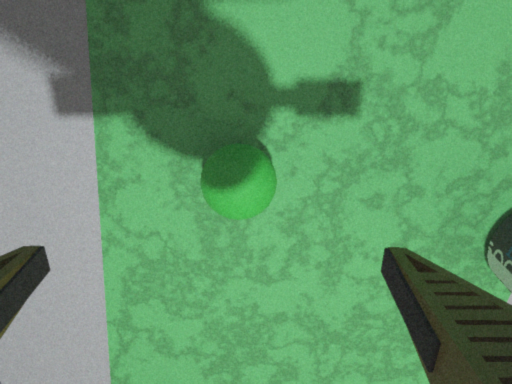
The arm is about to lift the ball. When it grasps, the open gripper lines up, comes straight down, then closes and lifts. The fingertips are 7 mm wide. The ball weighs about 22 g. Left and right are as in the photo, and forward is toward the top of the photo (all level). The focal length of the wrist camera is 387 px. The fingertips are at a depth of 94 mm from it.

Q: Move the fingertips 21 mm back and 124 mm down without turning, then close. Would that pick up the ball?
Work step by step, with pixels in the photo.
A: Open fingertips: [165, 160] and [311, 160]
Their height above the table: 10 mm
Way in: clear.
The fingers overlap it by 30 mm from their tips.
Width at the pads: 39 mm
Once gripped, the pads press on it about 10° from head-on.
Weight: about 22 g
Center of mass: [238, 181], 9 mm horizontally from the middle of where it's gripped
The pads can hold that.
Answer: Yes

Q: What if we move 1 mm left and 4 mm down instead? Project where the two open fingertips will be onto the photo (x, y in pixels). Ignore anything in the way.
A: [51, 249] and [373, 250]

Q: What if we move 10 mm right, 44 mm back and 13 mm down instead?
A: [130, 350] and [382, 351]

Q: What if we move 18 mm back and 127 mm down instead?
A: [166, 153] and [311, 153]

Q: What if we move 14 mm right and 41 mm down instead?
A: [148, 187] and [387, 188]

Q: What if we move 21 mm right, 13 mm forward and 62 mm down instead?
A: [178, 133] and [394, 134]

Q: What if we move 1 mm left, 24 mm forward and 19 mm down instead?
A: [58, 138] and [368, 139]

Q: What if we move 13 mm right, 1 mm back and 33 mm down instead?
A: [139, 200] and [392, 202]
